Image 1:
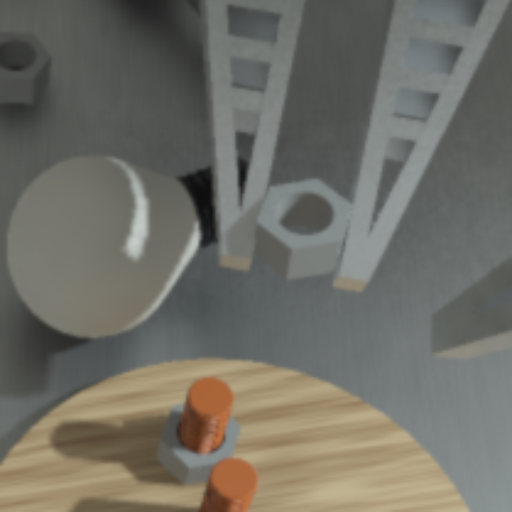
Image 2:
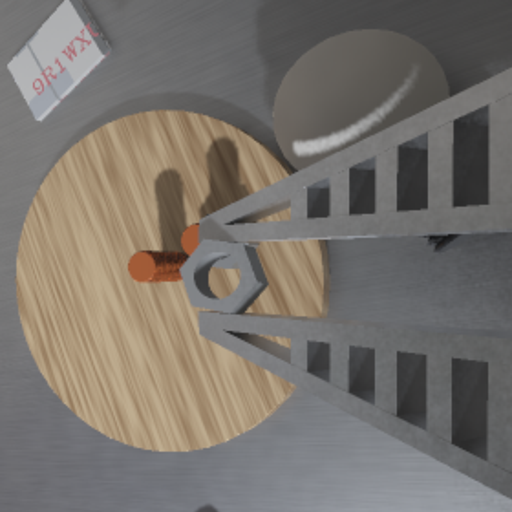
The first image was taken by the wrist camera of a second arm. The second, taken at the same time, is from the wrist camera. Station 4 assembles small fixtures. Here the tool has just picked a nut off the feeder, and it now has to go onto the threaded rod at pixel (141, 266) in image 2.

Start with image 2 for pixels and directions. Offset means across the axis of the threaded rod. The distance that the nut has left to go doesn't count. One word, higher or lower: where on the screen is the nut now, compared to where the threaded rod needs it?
lower
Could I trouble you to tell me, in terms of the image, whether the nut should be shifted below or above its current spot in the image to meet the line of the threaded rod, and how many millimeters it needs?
Above, 3 mm
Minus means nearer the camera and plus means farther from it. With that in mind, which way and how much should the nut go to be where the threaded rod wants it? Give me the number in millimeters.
+31 mm
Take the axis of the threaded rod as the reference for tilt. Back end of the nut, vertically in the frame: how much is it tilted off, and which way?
6°, up
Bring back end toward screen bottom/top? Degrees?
Toward screen bottom, 6°
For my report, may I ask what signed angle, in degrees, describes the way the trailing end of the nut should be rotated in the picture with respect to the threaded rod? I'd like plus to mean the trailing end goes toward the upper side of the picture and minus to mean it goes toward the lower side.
-6°
